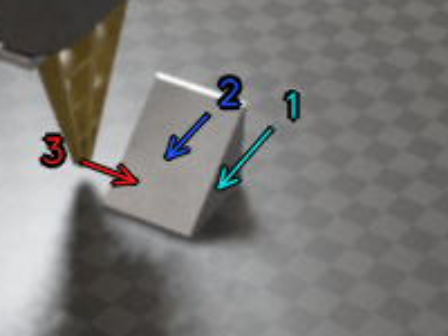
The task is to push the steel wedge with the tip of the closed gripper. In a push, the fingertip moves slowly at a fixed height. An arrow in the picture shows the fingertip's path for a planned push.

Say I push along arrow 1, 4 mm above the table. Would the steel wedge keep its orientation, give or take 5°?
No.
